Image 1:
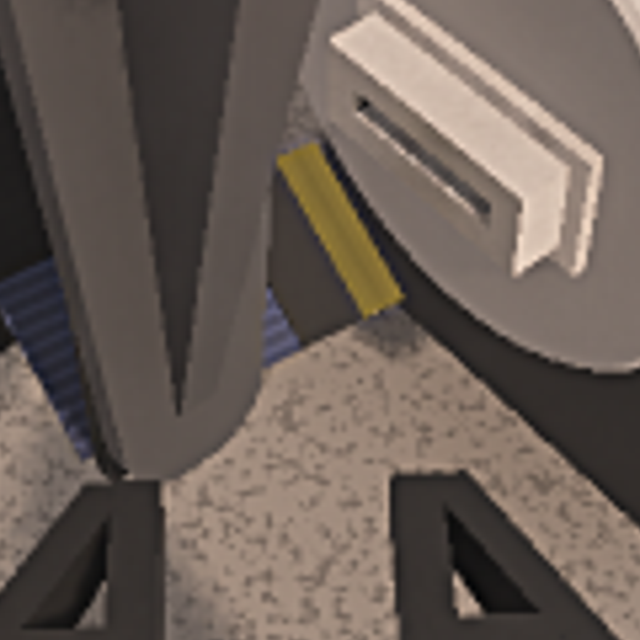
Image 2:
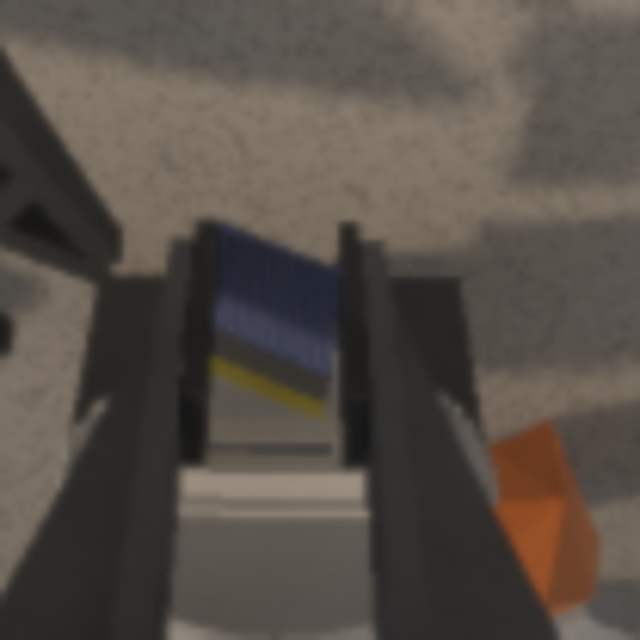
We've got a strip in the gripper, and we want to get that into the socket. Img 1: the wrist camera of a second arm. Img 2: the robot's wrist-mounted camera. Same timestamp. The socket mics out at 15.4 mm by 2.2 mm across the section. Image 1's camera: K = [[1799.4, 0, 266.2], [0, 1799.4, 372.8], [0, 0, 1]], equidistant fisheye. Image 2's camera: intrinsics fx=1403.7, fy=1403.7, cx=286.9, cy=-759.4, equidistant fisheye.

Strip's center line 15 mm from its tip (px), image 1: (202, 293)
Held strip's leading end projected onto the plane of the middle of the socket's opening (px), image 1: (416, 183)
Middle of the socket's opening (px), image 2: (264, 446)
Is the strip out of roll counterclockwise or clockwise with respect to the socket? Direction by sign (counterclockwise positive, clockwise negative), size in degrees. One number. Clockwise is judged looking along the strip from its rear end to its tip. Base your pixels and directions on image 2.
-27.6
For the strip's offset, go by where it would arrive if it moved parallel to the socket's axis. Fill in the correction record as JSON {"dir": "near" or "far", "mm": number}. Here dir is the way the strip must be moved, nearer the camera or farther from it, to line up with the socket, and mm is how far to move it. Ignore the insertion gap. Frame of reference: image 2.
{"dir": "near", "mm": 3.3}
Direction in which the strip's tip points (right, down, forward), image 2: [-0.05, 0.98, 0.17]
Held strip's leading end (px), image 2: (267, 393)
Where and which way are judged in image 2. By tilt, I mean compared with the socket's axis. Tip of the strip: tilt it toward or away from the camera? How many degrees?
Toward, 9.2°
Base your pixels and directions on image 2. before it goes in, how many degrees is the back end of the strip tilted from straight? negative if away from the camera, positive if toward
+9.2°
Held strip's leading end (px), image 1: (356, 221)
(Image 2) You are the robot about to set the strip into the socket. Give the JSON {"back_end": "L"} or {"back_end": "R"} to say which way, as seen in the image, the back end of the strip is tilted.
{"back_end": "R"}
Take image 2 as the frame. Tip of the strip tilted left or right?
Left
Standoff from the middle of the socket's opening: 6.4 mm
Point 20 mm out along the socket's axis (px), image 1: (220, 284)
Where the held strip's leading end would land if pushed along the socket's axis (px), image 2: (267, 426)
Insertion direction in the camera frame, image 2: [-0.01, 1.00, 0.01]
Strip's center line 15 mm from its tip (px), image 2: (273, 325)
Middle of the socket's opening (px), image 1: (419, 156)
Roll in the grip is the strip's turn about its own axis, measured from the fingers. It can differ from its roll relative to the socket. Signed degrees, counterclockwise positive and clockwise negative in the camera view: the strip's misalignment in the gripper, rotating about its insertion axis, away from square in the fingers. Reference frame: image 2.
-27.8°
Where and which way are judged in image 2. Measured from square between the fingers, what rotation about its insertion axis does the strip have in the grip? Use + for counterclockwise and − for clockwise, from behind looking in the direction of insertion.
-27.8°
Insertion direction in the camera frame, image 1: [0.78, -0.52, 0.35]
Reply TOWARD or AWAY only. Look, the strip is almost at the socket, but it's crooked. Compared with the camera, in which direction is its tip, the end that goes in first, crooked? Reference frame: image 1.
AWAY
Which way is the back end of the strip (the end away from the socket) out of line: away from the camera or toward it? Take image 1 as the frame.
Toward it
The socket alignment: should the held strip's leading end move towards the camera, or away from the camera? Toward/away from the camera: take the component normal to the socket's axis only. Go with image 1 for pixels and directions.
Towards
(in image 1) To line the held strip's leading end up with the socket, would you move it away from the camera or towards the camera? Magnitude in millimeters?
2.9 mm towards
